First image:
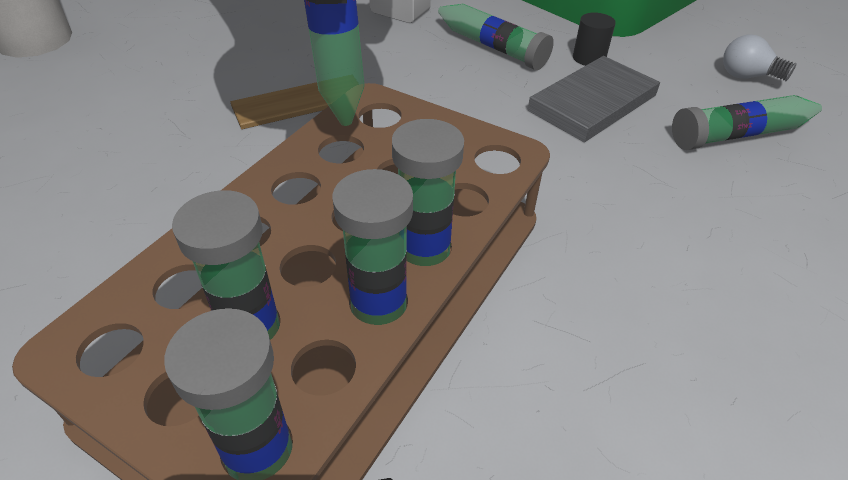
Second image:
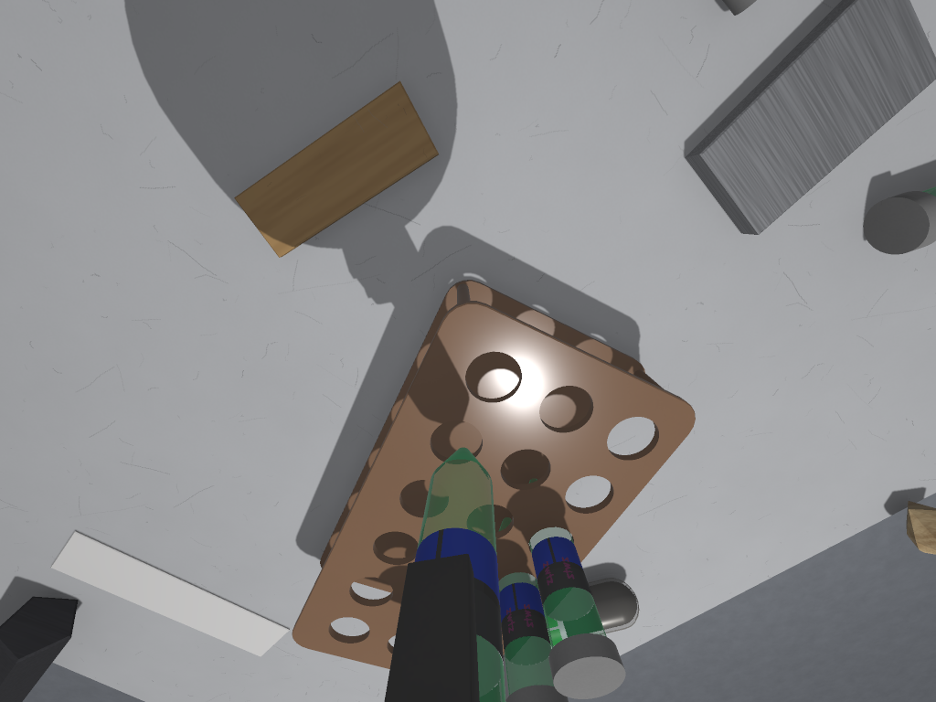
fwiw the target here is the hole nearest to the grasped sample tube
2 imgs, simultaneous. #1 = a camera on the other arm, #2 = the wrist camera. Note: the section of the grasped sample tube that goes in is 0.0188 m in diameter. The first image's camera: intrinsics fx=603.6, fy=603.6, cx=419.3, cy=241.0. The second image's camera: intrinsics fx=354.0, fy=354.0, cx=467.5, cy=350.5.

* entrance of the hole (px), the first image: (341, 148)
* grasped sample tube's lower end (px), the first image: (346, 122)
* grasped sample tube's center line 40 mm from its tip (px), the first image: (334, 31)
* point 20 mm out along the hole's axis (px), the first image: (337, 109)
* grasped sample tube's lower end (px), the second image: (463, 453)
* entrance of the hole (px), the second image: (456, 443)
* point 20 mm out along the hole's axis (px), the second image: (456, 480)
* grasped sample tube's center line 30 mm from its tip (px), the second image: (459, 518)
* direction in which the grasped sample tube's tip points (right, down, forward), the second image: [0.02, -0.31, 0.95]
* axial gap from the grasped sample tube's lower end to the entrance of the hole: 11 mm
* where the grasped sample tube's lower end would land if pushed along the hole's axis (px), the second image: (462, 434)
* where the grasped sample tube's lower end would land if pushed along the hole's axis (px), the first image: (348, 143)
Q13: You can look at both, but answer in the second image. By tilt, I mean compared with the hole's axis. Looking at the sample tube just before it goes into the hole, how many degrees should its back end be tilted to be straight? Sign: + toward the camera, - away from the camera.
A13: -4°
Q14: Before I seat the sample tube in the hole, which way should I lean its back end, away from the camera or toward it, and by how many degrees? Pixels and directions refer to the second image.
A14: Away from the camera, by 4 degrees.
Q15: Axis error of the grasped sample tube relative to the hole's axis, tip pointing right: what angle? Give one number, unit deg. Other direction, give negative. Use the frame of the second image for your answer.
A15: 3
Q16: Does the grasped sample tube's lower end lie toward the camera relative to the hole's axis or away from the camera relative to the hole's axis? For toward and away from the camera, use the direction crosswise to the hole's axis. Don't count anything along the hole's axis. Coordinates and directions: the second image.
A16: toward
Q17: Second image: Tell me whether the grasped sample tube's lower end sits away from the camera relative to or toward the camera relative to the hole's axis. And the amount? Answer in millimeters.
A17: toward, 4 mm
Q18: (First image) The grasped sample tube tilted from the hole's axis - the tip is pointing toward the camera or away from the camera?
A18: toward
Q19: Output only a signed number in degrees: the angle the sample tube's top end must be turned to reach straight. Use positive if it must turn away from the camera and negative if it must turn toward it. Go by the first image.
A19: -4
